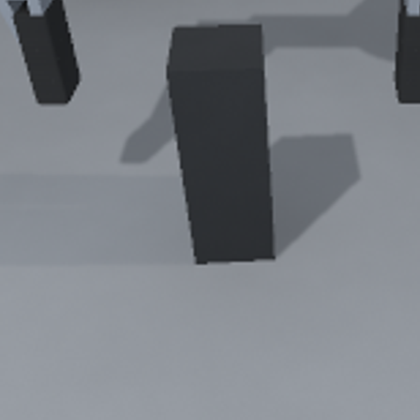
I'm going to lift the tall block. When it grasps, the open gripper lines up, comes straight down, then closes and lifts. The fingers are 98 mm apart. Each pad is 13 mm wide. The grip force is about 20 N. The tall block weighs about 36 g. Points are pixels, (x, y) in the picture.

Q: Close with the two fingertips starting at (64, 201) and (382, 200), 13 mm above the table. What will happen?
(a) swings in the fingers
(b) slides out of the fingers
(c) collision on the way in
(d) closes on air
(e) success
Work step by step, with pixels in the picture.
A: Way in: clear.
The fingers overlap it by 53 mm from their tips.
Width at the pads: 24 mm
Once gripped, the pads press on it head-on.
Weight: about 36 g
Center of mass: (227, 150), 1 mm horizontally from the middle of where it's gripped
The pads can hold that.
Answer: e
